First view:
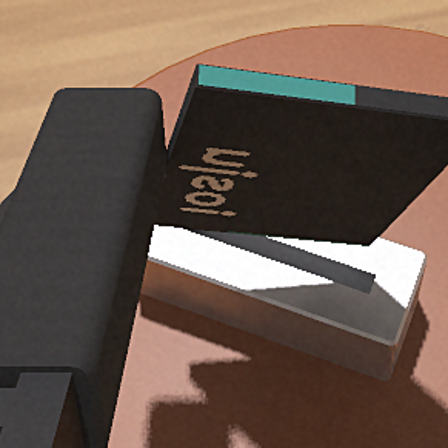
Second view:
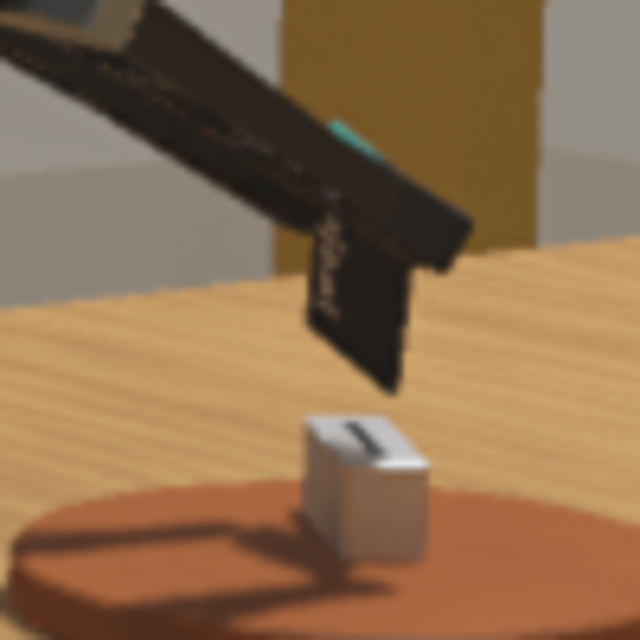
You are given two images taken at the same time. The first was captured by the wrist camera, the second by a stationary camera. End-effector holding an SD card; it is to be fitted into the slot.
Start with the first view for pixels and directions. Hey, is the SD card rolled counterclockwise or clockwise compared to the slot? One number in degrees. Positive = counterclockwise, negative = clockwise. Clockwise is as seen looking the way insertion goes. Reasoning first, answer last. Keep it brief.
Across its bottom, its midline runs from (145, 215) to (369, 238)
Matched to the slot, that would run from (156, 178) to (362, 274)
So it's rolled about 21° counterclockwise
Answer: 21
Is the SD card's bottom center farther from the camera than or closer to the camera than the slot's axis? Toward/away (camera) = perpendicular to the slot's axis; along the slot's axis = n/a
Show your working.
The first view: bottom at (260, 227), slot at (273, 249)
The second view: bottom at (350, 360), slot at (365, 439)
Let g be the gap along the axis, d the offset away from the first view's camera, and s the offset to the right in the first view
s ≈ -1.2 mm
In the first view it looks 2.5 mm out along the axis: 0.4 g + 0.92 d + 0.01 s = 2.5
In the second view it looks 11.2 mm out along the axis: 0.98 g + 0.12 d - 0.15 s = 11.2
Solving: g = 11.5 mm, d = -2.3 mm
Answer: Closer
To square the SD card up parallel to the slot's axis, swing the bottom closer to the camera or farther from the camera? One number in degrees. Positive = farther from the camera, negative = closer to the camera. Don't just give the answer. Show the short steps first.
Bottom at (260, 227)
30 mm back along its center line: (339, 104)
If it were straight, that would be at (243, 73)
The difference has a component of 32.8 px closer to the camera
At about 10.55 px/mm, that's 32.8 / 10.55 = 3.1 mm
Its upper end leans asin(3.1 / 30) = 6° that way, so its bottom points farther from the camera
Answer: -6
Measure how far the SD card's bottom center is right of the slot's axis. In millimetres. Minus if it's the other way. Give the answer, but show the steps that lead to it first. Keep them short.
Bottom at (260, 227), slot at (273, 249)
Gap along the axis ≈ 11.6 mm
Pushed straight in, it lands at (264, 269)
Its miss has a component of 10.1 px left
Scale that way ≈ 8.71 px/mm
Offset = 10.1 / 8.71 = 1.2 mm
Answer: -1.2
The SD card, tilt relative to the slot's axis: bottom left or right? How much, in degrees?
Left, 14 degrees
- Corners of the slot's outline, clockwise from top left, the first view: (180, 207), (376, 274), (369, 294), (171, 225)
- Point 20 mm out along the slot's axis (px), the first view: (266, 169)
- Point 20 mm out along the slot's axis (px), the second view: (370, 302)
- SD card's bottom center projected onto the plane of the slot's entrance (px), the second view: (348, 439)
